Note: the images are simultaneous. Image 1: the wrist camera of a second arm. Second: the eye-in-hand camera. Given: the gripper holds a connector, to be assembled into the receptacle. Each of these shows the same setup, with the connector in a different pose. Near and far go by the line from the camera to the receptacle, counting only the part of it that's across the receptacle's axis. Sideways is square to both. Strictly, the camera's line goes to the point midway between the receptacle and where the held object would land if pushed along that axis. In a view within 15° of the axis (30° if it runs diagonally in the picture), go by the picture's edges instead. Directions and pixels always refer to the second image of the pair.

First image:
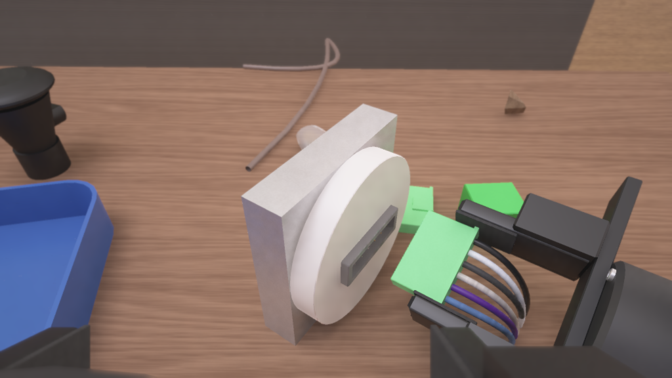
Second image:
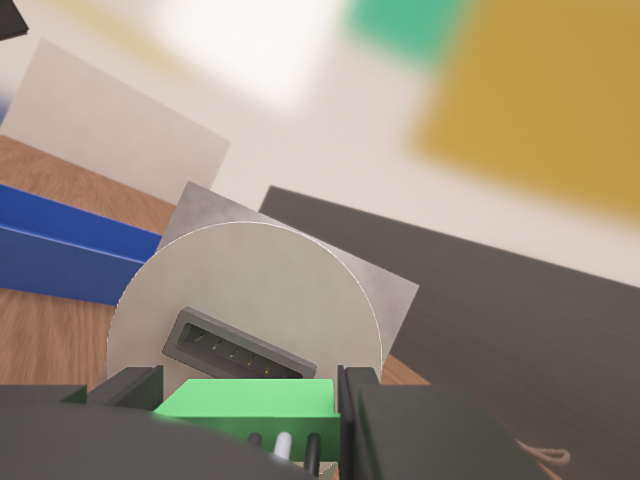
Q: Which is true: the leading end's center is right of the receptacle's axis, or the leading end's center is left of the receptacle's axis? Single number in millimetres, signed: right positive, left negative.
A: 9.6
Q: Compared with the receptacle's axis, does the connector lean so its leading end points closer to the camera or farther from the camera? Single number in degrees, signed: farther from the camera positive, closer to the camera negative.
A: 2
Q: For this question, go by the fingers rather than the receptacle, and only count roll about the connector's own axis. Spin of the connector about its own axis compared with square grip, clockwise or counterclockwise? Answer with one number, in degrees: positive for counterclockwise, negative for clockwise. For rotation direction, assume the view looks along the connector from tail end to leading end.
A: 0
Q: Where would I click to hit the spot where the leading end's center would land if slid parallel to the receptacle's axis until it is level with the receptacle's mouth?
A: [267, 375]
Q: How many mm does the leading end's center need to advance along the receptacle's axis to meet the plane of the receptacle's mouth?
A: 14.6 mm

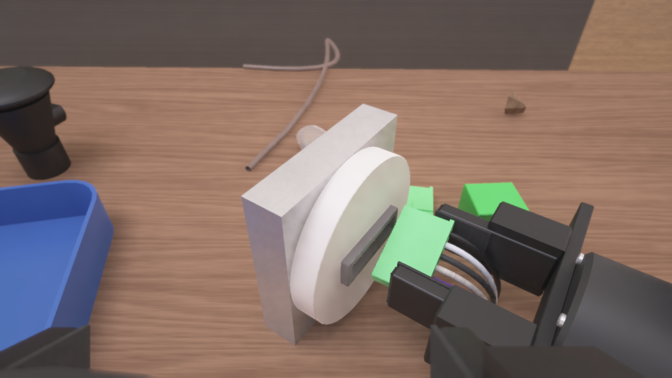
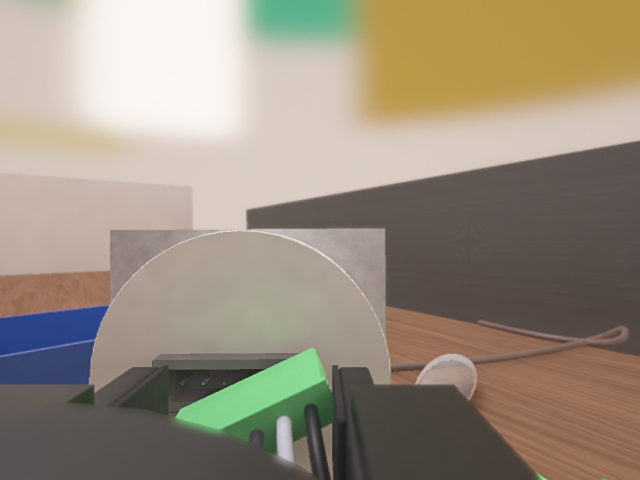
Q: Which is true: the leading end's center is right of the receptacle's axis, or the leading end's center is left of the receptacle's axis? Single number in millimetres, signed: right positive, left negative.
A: 5.6
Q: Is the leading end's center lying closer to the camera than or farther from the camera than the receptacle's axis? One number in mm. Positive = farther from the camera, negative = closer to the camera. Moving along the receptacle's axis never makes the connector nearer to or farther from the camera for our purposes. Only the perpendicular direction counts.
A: -2.9
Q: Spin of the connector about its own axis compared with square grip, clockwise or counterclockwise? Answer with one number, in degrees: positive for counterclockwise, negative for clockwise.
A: 24
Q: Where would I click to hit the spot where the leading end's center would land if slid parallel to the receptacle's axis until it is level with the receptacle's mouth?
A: [256, 385]
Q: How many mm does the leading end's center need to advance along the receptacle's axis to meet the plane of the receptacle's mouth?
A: 4.4 mm

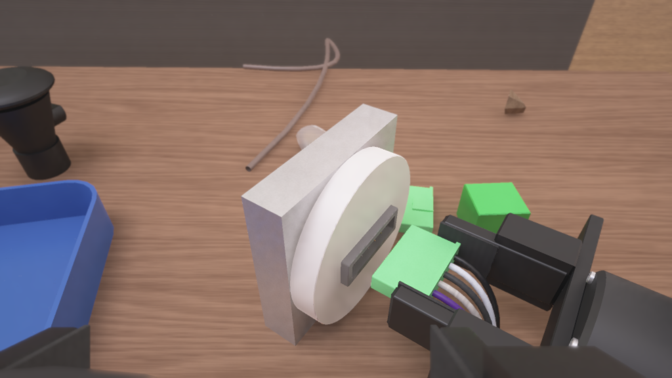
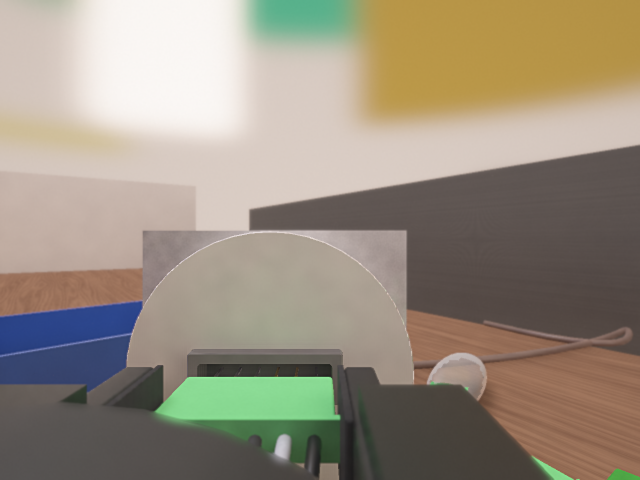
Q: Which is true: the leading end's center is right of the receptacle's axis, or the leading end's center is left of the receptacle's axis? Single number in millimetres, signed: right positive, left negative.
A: 0.0
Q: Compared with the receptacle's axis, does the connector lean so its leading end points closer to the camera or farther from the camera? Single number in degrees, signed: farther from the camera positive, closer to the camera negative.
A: 0
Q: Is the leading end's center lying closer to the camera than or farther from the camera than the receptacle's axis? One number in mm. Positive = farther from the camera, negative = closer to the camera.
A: 0.0
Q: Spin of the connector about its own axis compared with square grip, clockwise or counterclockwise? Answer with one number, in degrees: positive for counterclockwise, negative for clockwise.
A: 0
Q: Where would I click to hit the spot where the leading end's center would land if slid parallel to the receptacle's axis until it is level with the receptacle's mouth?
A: [264, 379]
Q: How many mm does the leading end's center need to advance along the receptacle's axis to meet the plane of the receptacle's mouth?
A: 9.6 mm

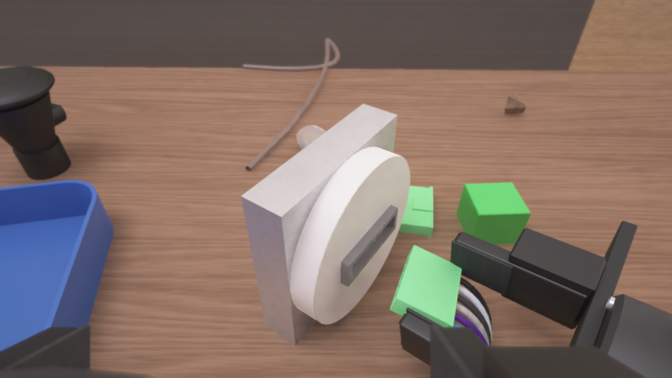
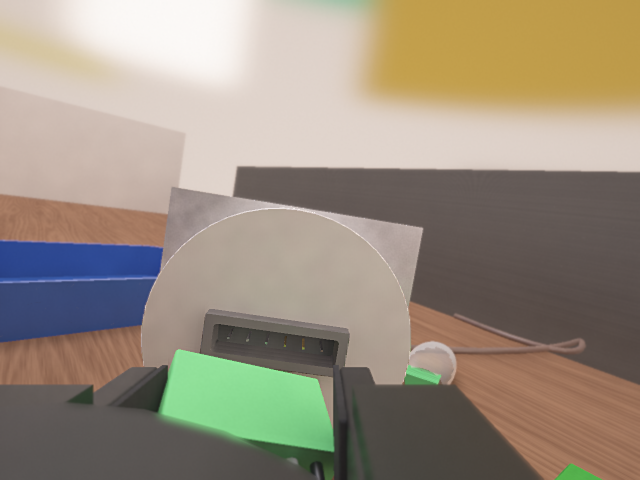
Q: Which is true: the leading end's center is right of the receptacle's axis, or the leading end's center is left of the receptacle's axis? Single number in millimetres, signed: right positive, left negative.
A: -5.9
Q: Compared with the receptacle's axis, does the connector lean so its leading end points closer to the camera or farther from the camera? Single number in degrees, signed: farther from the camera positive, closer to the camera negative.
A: -12
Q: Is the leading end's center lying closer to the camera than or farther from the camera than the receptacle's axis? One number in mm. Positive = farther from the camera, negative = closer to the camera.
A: 3.0
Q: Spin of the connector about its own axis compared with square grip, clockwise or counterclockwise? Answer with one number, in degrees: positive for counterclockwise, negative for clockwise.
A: -23
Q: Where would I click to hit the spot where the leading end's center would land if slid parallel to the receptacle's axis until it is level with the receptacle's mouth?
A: [254, 351]
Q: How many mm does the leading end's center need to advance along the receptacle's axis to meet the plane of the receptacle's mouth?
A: 18.4 mm

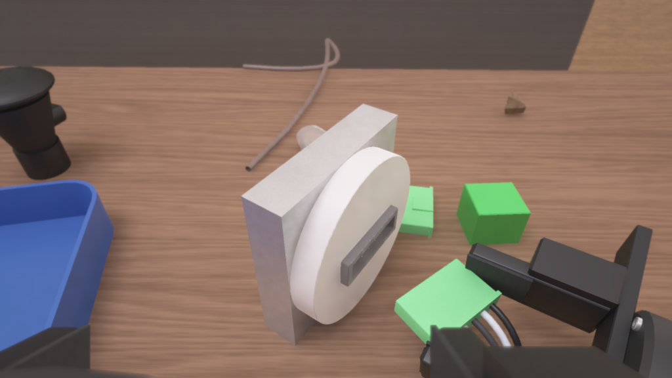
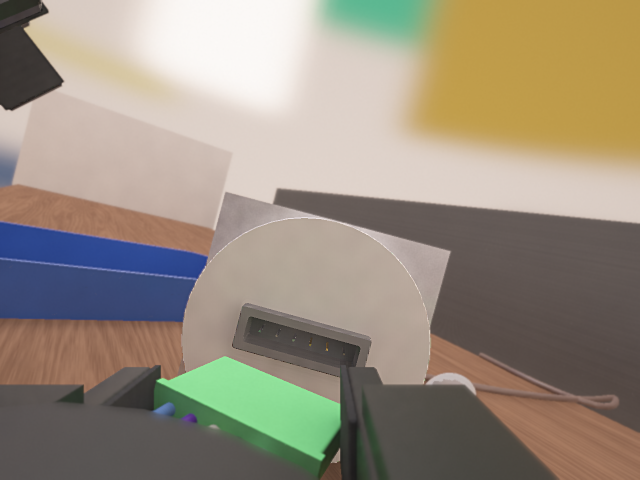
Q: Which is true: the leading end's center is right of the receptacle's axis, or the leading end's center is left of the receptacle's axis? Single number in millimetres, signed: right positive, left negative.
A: -1.4
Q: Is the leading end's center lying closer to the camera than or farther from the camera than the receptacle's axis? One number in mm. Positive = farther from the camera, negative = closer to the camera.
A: 6.2
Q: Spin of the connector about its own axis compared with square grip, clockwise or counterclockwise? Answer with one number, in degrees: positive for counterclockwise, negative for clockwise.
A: -14
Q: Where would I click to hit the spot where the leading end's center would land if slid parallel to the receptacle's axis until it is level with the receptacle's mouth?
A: [292, 360]
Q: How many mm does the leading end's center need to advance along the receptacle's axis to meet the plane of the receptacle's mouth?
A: 28.6 mm

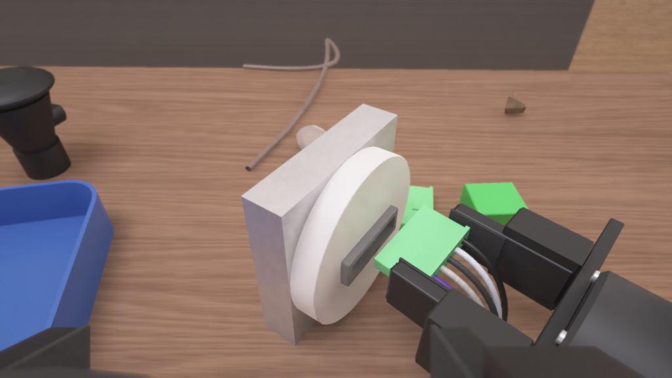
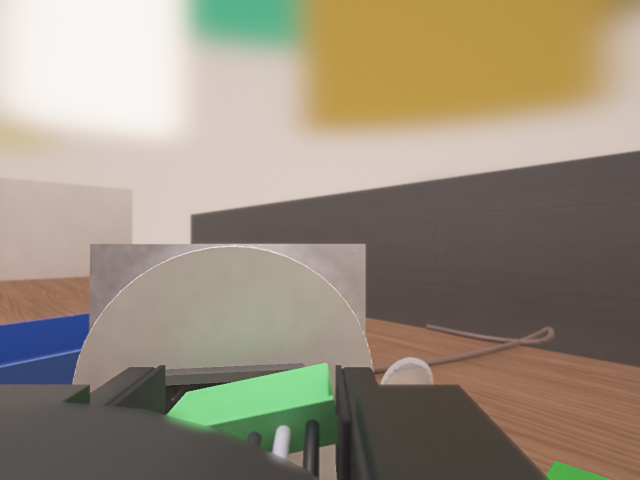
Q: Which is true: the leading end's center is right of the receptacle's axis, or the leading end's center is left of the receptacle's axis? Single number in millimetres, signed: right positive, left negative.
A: 8.6
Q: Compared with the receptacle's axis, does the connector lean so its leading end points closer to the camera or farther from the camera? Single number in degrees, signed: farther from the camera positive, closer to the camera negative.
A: -2
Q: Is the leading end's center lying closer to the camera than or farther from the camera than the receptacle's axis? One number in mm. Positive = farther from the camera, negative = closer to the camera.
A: -5.4
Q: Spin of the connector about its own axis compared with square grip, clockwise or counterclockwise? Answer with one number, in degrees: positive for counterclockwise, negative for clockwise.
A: 12
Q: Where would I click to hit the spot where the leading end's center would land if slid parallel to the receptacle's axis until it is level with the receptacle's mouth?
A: [259, 381]
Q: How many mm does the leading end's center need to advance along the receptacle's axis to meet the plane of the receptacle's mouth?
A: 8.2 mm
